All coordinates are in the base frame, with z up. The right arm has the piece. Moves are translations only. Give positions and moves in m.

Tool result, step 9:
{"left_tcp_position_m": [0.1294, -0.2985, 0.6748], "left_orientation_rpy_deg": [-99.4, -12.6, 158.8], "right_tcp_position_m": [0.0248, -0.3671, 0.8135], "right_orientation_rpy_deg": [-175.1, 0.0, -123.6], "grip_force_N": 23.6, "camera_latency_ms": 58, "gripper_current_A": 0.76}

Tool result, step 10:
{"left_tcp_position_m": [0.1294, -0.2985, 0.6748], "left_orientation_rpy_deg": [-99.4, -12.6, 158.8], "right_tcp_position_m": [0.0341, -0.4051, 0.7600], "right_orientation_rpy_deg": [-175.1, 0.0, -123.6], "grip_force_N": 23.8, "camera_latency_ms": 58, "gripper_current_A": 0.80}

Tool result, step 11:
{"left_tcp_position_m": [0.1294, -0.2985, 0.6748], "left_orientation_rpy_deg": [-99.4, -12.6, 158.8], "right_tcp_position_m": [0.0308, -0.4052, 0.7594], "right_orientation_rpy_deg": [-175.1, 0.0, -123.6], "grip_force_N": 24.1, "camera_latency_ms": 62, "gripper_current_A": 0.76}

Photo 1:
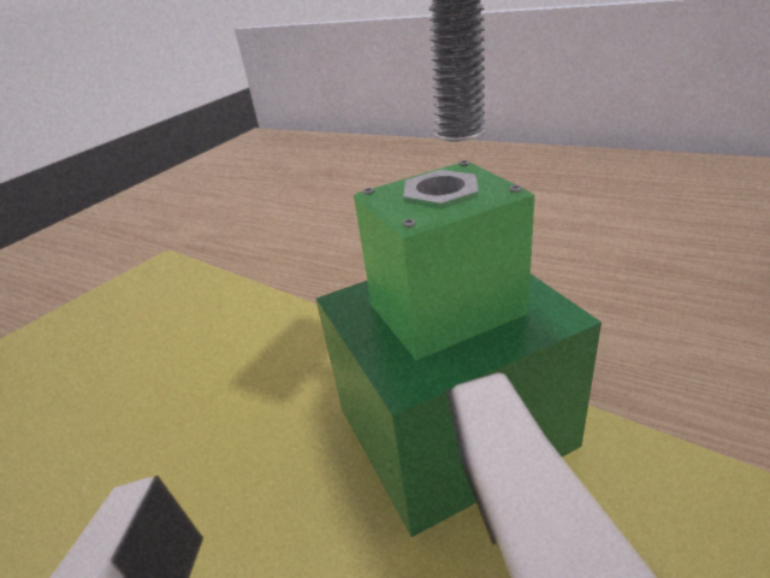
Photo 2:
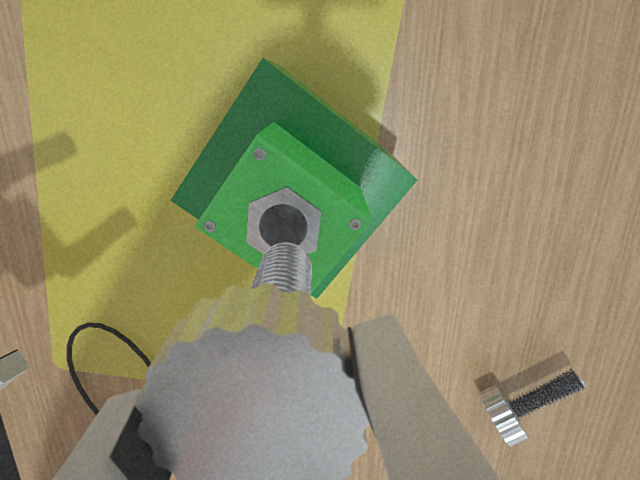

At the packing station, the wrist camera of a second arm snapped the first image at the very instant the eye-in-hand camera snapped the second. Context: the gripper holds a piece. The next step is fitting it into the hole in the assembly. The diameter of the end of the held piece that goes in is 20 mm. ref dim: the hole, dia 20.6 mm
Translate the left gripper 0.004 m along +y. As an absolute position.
[0.1294, -0.2945, 0.6748]
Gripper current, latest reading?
0.76 A
